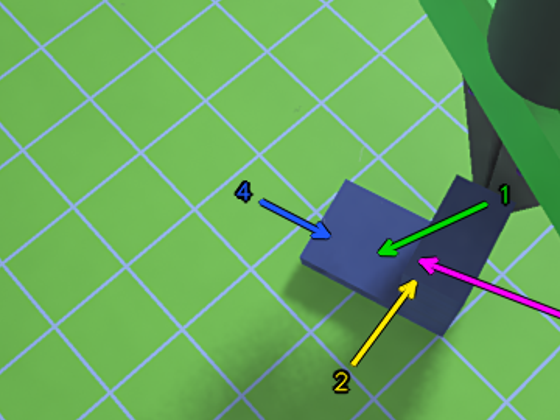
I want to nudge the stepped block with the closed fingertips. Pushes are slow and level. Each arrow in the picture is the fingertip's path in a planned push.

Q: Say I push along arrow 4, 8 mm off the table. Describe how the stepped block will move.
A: It slides along with almost no turn.
